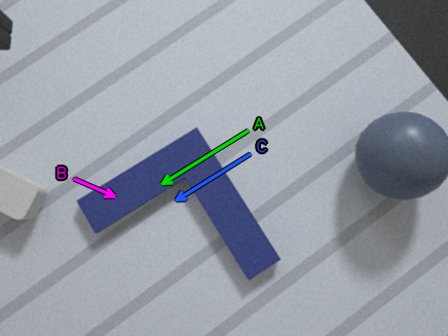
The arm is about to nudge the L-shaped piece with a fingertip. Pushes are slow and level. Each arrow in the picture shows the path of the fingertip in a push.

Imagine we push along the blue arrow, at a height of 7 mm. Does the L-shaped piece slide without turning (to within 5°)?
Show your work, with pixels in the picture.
The push goes from [249, 154] to [176, 199].
In the picture, it goes mostly left.
The center of mass is at [185, 196].
The push's line passes through the center of mass.
Pushing left, through the center of mass, slides it with almost no turn.
Answer: Yes.
